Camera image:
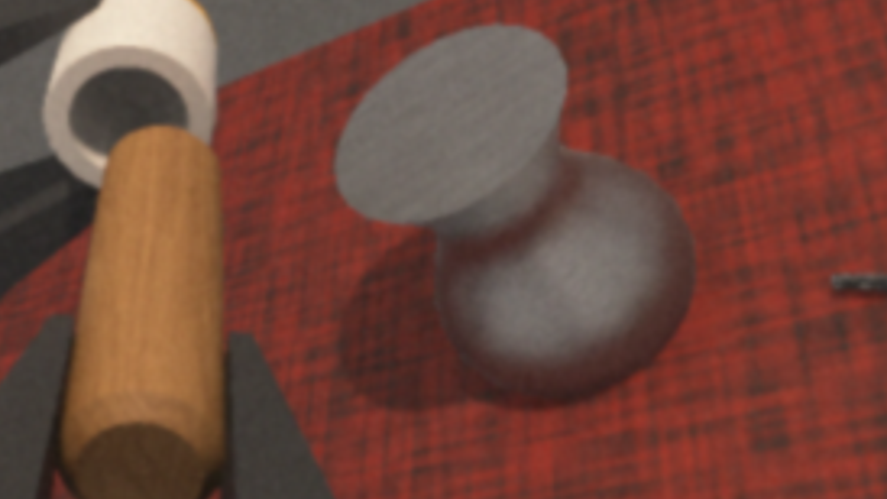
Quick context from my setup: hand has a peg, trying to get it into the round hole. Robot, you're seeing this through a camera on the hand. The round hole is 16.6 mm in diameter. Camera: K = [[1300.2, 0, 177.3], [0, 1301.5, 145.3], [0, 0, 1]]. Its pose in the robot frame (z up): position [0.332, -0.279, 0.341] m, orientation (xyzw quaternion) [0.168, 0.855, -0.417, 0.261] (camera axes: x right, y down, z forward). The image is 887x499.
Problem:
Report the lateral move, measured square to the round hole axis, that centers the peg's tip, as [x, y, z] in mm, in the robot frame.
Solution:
[1.2, -1.2, 6.6]
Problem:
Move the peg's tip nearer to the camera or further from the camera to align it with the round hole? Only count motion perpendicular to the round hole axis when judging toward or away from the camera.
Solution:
Nearer
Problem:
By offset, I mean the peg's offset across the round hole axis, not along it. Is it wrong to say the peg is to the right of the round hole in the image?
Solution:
No
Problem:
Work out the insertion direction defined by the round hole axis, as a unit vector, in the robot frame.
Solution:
[0.00, -0.98, -0.18]
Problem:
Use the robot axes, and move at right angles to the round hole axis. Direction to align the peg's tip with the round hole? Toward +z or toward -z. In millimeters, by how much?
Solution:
+z, 7 mm
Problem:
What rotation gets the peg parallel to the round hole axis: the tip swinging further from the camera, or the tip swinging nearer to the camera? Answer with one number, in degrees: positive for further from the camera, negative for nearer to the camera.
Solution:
-3
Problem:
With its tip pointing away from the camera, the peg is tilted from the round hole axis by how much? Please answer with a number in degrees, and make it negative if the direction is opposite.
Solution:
3
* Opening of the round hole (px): [128, 121]
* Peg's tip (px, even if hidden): [163, 173]
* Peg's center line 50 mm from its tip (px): [144, 401]
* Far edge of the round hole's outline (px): [122, 173]
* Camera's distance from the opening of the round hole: 17.7 cm
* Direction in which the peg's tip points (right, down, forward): [0.03, -0.43, 0.90]
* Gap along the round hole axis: 6 mm
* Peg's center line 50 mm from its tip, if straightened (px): [139, 420]
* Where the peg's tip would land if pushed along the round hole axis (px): [165, 152]
